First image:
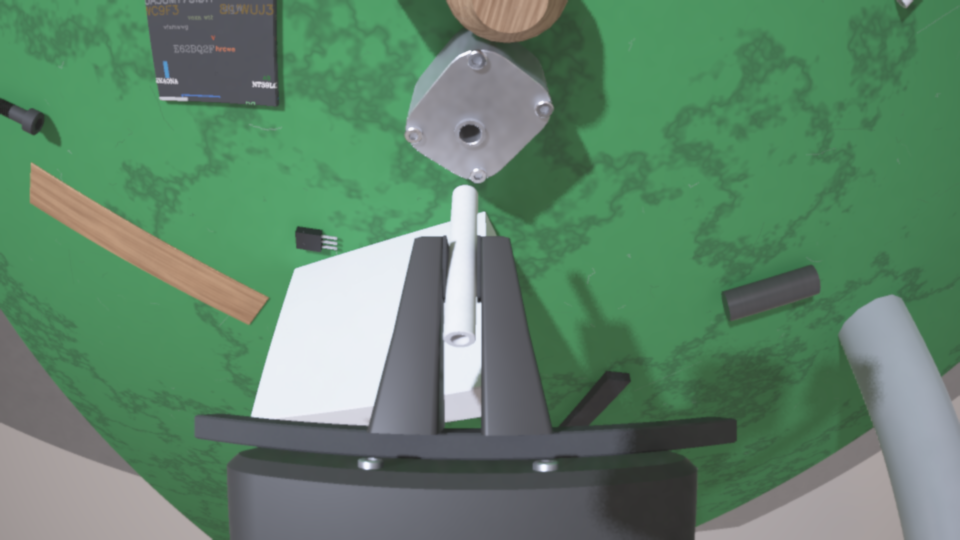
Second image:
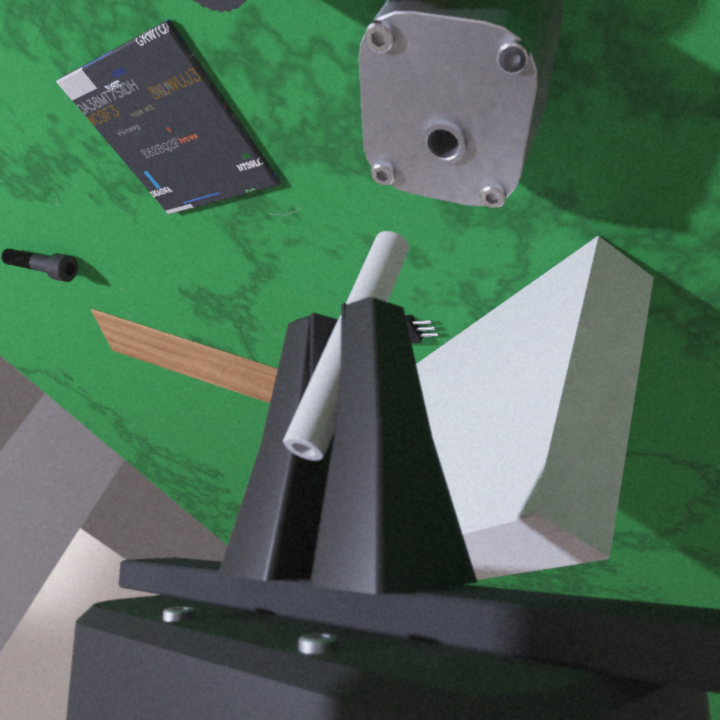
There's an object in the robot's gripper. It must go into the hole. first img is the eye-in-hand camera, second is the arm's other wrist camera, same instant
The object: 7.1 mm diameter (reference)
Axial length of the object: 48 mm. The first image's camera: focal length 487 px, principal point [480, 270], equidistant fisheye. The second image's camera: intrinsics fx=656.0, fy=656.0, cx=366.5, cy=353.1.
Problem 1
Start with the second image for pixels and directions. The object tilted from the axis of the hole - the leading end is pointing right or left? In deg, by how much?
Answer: 2 degrees left
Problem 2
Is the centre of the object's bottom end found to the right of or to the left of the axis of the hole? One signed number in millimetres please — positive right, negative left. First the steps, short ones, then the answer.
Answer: Leading end at [392, 244], hole at [442, 144]
Gap along the axis ≈ 33.3 mm
Pushed straight in, it lands at [439, 146]
Its miss has a component of 2.0 px left
Scale that way ≈ 4.38 px/mm
Offset = 2.0 / 4.38 = 0.5 mm
Final answer: -0.5
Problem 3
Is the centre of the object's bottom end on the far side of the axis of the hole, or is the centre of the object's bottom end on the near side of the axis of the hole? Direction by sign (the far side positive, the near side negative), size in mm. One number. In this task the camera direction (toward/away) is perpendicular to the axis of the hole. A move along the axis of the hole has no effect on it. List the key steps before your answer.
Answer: The second image: leading end at [392, 244], hole at [442, 144]
The first image: leading end at [465, 195], hole at [470, 134]
Let g be the gap along the axis, d the offset away from the second image's camera, and s the offset to the right in the second image
s ≈ -0.4 mm
In the second image it looks 21.3 mm out along the axis: 0.62 g + 0.78 d = 21.3
In the first image it looks -0.8 mm across the axis (right is positive): -0.82 d + 0.58 s = -0.8
Solving: g = 33.5 mm, d = 0.7 mm
Final answer: +0.7
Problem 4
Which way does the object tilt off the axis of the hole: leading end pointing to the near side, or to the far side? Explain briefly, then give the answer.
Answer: Leading end at [392, 244]
30 mm back along its center line: [340, 363]
If it were straight, that would be at [337, 358]
The difference has a component of 2.4 px to the far side
At about 2.93 px/mm, that's 2.4 / 2.93 = 0.8 mm
Its rear end leans asin(0.8 / 30) = 2° that way, so its leading end points to the near side
Final answer: near side
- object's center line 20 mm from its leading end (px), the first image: [463, 246]
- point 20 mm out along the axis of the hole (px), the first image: [469, 168]
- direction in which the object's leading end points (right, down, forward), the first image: [0.01, -0.76, 0.65]
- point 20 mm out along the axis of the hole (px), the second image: [415, 200]
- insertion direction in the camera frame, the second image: [0.35, -0.76, 0.54]
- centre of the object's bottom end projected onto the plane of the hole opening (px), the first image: [467, 134]
